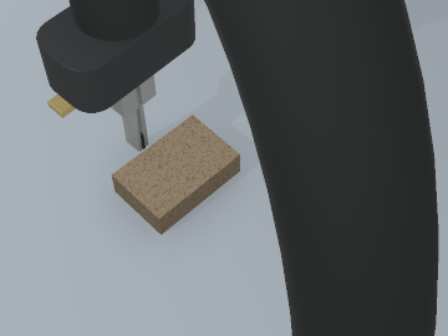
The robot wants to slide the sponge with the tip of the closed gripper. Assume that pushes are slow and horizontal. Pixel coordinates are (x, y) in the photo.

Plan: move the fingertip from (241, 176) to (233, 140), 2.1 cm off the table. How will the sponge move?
It slides, and turns counterclockwise by about 20° (seen from above).

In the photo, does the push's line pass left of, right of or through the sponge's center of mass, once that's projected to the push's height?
Right of it

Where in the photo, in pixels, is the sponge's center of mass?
(177, 173)
